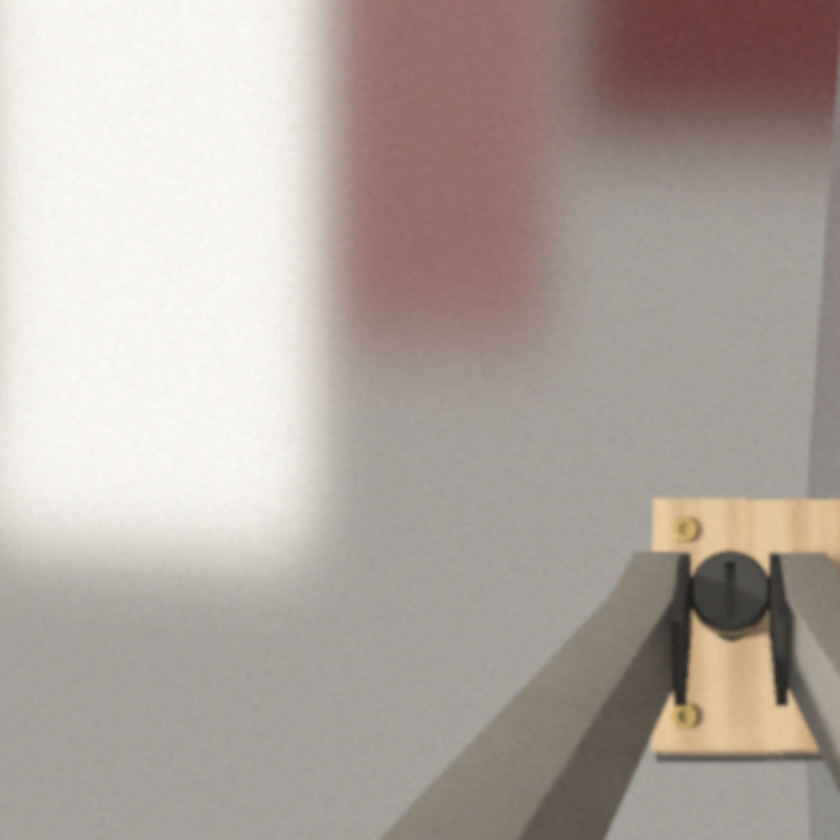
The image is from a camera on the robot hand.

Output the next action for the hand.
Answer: It's lined up and straight, so guide it straight in.
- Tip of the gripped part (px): (731,622)
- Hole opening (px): (731,622)
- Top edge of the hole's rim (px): (731,603)
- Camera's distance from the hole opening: 19.2 cm
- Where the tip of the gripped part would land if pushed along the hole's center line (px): (731,622)
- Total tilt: 0°
